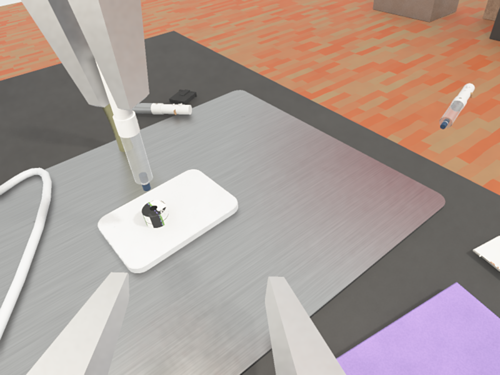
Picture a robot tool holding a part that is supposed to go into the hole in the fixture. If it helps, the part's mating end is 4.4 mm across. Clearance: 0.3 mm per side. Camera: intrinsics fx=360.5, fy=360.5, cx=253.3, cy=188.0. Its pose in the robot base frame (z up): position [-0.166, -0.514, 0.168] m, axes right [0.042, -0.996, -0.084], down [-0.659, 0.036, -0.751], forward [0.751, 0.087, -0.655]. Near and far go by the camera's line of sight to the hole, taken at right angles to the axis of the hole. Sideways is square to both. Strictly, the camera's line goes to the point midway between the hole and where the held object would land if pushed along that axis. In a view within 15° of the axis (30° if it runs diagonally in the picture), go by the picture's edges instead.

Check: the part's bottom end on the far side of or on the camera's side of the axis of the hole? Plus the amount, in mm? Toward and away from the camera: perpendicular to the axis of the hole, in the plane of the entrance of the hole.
camera's side, 8.6 mm

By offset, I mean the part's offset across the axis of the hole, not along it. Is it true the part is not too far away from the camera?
Yes

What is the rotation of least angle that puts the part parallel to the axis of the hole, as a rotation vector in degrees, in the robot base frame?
[-3, 1, 0]

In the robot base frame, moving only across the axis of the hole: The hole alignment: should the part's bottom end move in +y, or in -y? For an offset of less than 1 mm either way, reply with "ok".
+y

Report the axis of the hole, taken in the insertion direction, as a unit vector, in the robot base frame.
[0.00, 0.00, -1.00]

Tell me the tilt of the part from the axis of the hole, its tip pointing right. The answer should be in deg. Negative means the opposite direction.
-2

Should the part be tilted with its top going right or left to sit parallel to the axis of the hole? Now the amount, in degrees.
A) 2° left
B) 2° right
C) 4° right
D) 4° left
A
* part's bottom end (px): (147, 188)
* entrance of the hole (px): (153, 207)
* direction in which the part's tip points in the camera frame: [0.03, 0.74, 0.67]
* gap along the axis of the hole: 22.4 mm
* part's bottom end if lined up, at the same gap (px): (143, 180)
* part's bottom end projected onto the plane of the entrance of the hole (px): (157, 216)
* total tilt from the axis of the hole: 3°
